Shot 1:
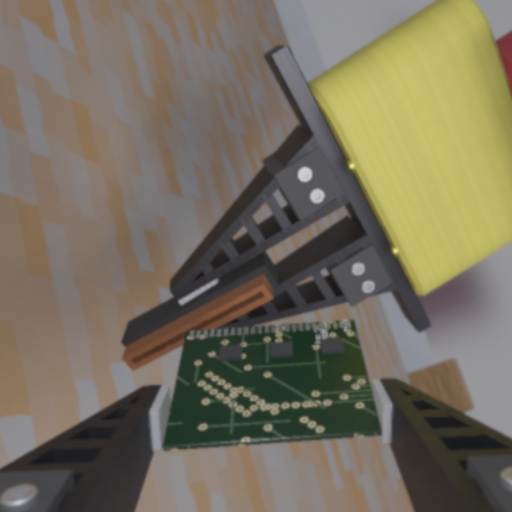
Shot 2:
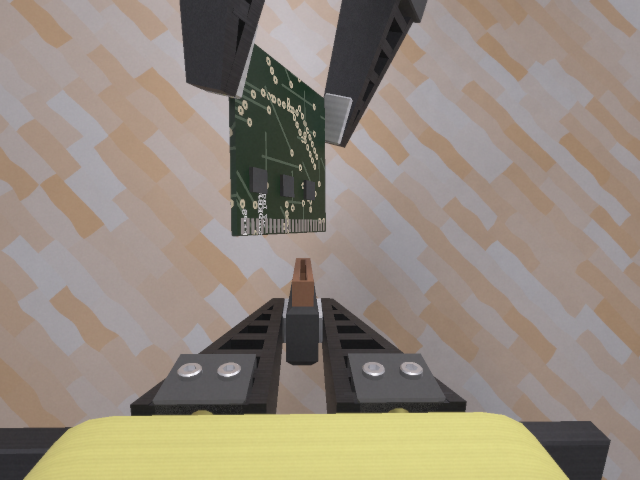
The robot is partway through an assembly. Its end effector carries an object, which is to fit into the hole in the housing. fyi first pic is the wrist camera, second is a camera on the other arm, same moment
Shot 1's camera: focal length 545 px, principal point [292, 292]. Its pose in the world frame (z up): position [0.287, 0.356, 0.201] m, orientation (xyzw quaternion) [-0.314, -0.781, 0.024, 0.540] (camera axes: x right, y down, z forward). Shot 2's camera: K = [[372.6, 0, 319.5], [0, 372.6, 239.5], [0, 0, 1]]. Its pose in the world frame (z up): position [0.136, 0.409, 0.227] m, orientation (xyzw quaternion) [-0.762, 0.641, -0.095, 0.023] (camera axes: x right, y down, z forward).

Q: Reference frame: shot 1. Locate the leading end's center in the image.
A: [270, 326]
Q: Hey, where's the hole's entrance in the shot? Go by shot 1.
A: [195, 329]
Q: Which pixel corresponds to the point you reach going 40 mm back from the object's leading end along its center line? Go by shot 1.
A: [272, 425]
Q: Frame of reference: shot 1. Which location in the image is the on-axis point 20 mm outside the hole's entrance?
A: [189, 367]
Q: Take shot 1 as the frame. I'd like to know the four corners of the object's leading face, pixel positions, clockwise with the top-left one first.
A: [187, 330], [352, 319], [352, 323], [188, 334]
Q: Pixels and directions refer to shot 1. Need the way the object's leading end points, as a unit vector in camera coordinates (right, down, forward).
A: [-0.05, -0.53, 0.85]
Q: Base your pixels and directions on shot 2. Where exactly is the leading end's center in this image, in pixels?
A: [288, 233]
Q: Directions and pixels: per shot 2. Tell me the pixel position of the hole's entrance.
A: [303, 267]
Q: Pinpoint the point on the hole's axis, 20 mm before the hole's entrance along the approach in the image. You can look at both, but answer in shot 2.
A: [303, 210]
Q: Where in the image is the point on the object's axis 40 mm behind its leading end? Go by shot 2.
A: [286, 88]
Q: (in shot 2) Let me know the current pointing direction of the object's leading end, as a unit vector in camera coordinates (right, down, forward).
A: [0.01, 1.00, 0.04]
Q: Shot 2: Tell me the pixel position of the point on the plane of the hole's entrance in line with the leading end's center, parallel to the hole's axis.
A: [288, 280]
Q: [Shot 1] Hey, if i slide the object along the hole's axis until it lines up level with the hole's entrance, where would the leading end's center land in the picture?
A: [269, 304]
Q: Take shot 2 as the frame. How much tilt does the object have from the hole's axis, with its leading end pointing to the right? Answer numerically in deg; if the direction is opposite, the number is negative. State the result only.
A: 1
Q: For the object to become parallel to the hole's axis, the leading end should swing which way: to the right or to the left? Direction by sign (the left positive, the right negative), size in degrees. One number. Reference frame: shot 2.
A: 1
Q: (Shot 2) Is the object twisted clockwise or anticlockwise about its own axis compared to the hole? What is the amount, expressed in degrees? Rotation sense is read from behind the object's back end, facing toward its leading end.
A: clockwise, 26 degrees
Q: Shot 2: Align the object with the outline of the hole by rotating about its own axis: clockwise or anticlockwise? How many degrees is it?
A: anticlockwise, 26 degrees
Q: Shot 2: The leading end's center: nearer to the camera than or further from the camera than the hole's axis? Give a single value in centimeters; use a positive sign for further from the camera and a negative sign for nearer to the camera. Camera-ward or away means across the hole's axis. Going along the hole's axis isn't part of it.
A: -2.50
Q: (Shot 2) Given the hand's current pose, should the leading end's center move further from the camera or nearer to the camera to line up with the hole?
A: further
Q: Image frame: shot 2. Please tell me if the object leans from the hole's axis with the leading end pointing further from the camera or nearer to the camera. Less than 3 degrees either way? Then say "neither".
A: neither
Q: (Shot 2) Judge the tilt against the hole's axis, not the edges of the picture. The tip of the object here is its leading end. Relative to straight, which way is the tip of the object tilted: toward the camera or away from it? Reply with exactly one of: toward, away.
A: toward
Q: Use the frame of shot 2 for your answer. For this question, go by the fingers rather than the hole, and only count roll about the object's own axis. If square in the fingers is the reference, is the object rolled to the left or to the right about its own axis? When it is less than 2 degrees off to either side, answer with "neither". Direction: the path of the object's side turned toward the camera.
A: right
